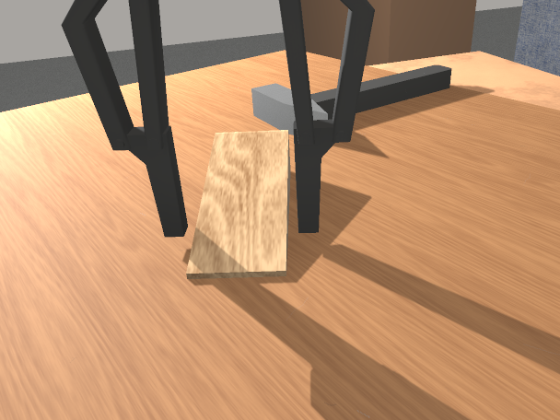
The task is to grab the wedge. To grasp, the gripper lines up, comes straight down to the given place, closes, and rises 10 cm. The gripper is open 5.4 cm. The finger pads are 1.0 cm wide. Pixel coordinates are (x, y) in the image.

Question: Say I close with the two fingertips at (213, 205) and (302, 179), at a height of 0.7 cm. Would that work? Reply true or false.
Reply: false
